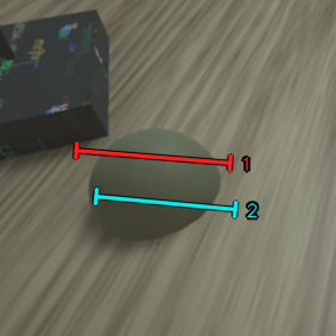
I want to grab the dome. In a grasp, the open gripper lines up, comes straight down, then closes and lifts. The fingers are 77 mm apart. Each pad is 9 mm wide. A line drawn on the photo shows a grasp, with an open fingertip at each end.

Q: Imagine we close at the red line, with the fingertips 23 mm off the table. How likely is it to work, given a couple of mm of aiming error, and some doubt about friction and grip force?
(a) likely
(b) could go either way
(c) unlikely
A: c
